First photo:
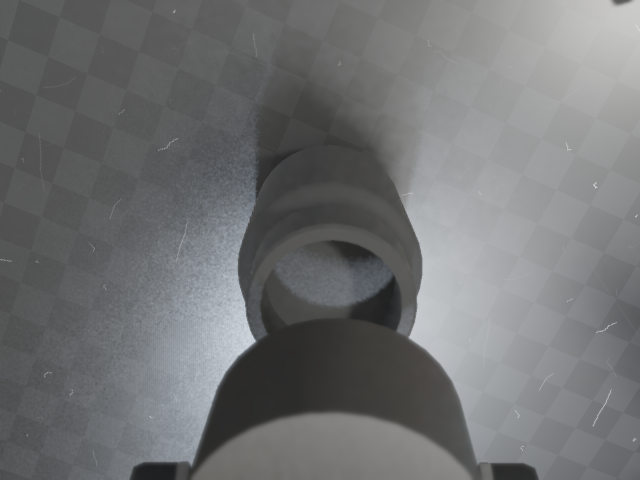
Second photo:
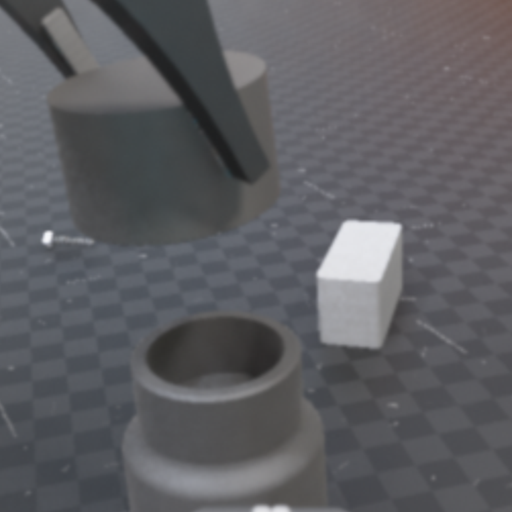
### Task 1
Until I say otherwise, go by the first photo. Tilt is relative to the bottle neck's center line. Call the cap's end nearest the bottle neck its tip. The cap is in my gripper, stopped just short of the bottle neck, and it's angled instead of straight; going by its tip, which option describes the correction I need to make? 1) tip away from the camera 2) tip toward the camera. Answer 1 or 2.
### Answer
1

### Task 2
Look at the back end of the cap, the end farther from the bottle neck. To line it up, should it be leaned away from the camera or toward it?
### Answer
Toward it

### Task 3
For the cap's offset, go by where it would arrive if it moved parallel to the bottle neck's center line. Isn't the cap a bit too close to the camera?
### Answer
No

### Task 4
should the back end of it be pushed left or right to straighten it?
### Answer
right

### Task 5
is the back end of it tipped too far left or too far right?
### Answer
left
